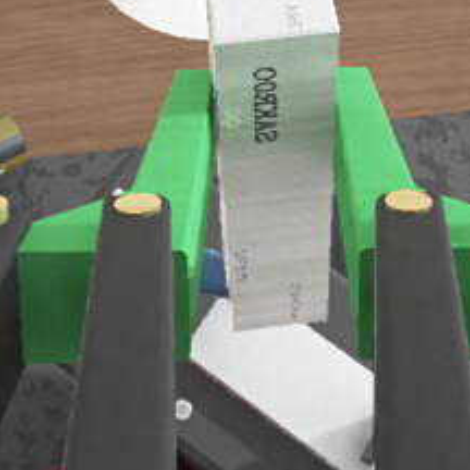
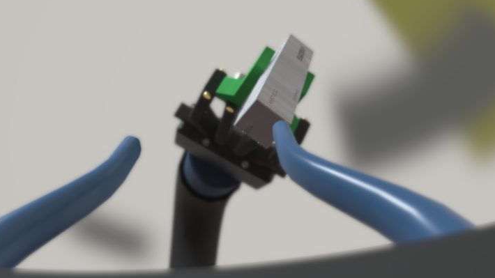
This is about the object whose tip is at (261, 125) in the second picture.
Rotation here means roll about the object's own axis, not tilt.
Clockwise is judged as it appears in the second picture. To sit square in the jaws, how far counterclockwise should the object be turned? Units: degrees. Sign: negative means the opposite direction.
7
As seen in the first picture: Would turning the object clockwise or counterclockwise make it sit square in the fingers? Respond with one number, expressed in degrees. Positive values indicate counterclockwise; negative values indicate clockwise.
-7
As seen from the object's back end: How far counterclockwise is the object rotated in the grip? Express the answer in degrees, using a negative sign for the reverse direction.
7
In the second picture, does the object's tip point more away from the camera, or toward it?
Toward
